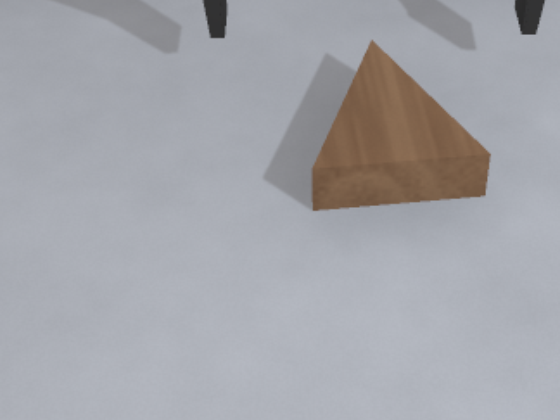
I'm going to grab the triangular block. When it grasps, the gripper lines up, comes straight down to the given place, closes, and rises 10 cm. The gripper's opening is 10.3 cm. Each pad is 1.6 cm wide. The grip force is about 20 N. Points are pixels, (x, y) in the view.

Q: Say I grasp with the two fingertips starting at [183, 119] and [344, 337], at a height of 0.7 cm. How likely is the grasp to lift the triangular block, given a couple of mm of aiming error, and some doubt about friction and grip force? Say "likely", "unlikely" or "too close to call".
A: unlikely
